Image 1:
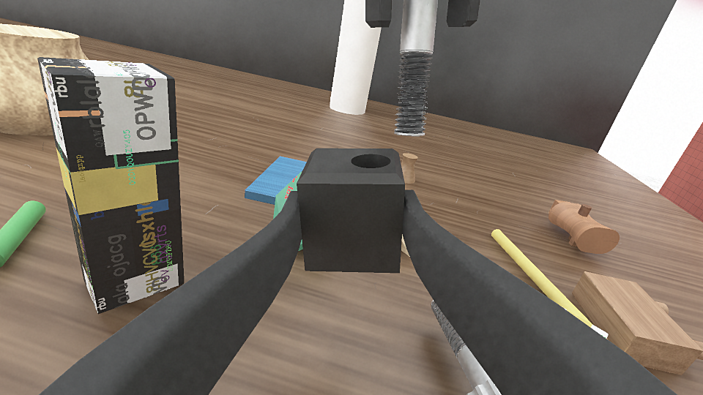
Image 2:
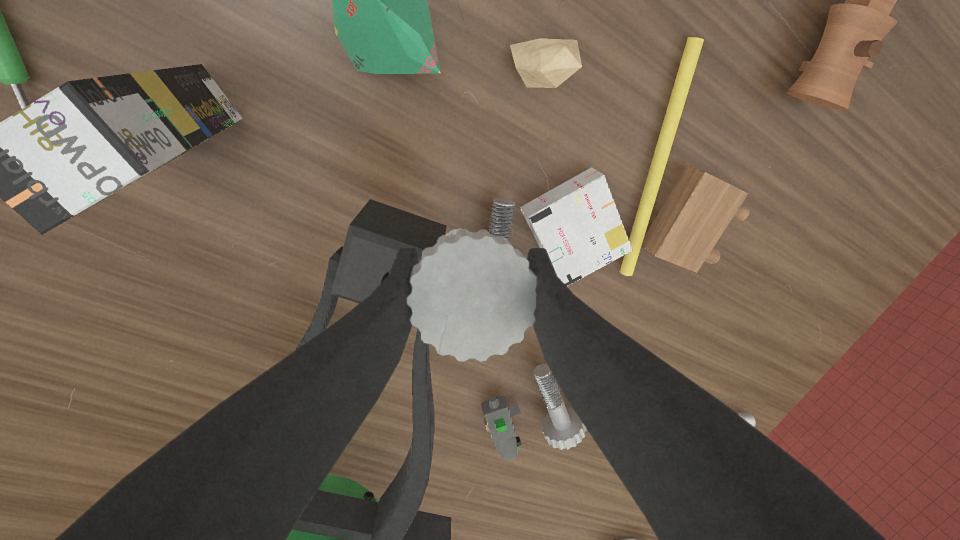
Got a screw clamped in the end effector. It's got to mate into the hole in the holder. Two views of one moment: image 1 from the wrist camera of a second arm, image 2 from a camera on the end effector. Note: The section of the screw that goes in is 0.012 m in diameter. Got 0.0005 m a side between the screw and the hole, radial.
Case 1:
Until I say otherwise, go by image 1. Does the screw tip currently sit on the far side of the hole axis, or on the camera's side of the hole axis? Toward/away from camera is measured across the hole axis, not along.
far side
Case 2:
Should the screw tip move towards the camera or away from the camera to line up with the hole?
towards
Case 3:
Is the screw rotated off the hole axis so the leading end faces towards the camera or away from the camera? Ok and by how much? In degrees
9.9° towards
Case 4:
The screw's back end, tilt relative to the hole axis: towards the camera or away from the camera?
away
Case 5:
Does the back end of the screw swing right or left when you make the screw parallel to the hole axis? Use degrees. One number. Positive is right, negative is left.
-1.8
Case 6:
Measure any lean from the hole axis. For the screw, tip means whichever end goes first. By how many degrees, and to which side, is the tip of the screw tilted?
1.8° to the left
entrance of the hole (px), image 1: [370, 160]
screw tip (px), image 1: [409, 134]
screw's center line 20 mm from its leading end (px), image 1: [414, 79]
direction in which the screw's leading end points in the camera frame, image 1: [-0.04, 0.95, 0.30]
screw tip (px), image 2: [459, 245]
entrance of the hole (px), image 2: [399, 286]
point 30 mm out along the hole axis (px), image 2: [383, 330]
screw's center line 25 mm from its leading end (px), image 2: [464, 264]
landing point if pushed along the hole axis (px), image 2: [459, 243]
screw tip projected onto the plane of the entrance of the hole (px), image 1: [408, 140]
